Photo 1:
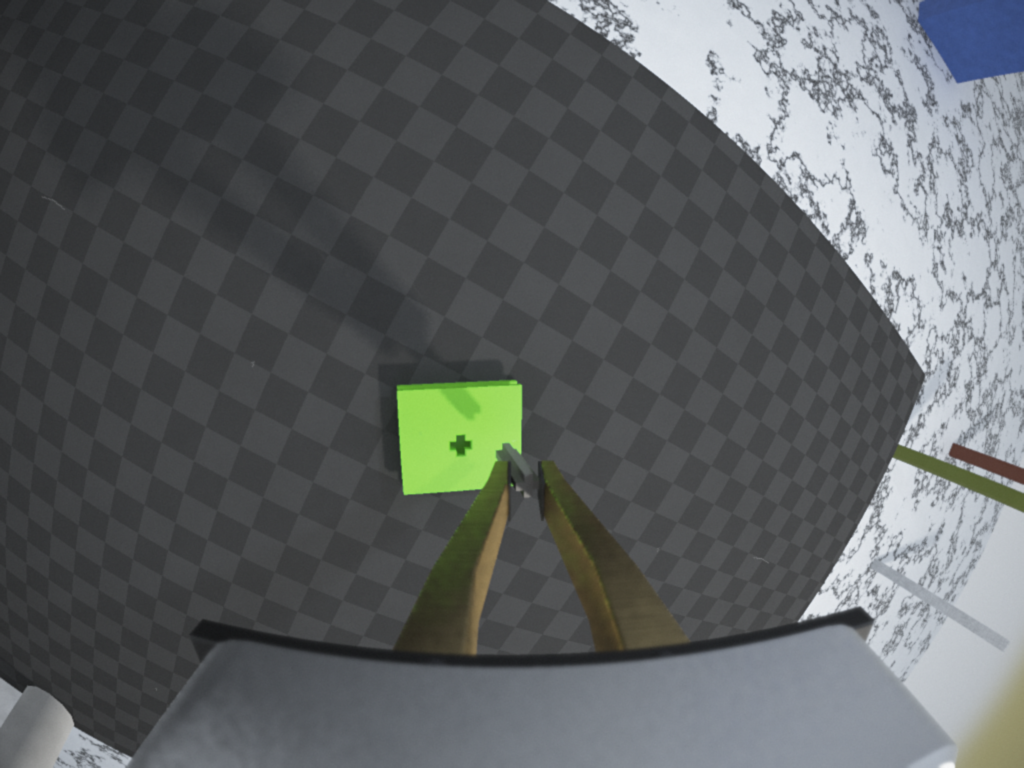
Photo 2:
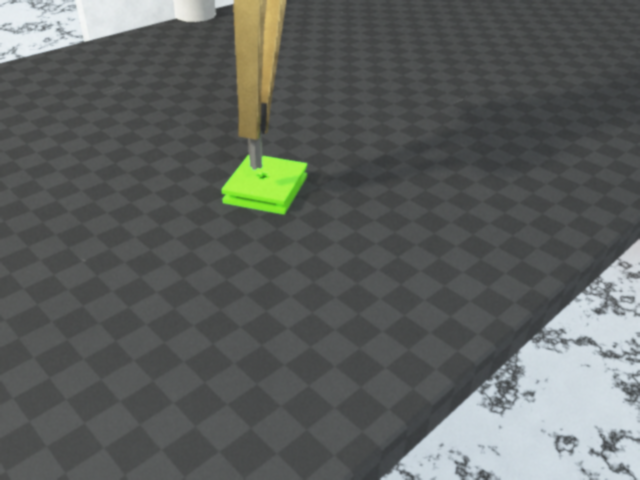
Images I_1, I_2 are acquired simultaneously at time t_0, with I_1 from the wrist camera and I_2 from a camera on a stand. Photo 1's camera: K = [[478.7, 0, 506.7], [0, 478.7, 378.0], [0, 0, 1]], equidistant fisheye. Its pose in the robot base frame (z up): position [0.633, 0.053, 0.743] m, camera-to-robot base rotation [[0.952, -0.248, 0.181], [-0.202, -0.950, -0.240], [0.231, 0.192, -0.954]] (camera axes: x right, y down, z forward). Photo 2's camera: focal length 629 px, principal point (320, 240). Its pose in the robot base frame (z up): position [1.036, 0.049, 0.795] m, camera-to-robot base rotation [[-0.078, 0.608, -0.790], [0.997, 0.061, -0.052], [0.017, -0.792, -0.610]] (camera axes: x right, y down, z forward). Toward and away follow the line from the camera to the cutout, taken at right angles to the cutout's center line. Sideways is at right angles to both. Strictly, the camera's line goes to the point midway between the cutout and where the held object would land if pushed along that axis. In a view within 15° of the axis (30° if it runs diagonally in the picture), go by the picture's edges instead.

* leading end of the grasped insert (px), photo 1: (505, 452)
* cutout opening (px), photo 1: (460, 445)
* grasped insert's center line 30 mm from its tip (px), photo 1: (525, 481)
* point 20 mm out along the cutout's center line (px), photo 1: (467, 462)
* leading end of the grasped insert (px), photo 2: (256, 167)
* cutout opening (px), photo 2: (263, 175)
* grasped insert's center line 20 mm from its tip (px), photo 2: (254, 141)
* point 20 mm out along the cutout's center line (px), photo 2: (262, 151)
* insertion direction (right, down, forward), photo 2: [-0.02, 0.79, 0.61]
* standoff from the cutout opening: 16.7 mm
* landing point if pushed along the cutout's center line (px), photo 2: (257, 187)
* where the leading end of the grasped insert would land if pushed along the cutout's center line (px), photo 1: (497, 439)
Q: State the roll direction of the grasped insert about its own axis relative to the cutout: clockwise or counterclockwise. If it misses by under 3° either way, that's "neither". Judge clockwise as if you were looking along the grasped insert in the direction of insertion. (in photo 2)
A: neither
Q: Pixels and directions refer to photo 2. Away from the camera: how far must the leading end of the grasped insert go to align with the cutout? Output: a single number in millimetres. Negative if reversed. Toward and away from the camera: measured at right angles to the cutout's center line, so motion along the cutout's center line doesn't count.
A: 15.5
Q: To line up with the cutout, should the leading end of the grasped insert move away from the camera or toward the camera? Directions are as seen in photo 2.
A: away
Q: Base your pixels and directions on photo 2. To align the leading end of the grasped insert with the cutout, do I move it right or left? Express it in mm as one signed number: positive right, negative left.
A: 4.8
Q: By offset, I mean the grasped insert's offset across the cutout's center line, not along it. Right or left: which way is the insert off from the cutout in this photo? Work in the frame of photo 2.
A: It's off to the left.
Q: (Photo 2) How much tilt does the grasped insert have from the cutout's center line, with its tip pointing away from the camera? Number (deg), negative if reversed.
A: 0
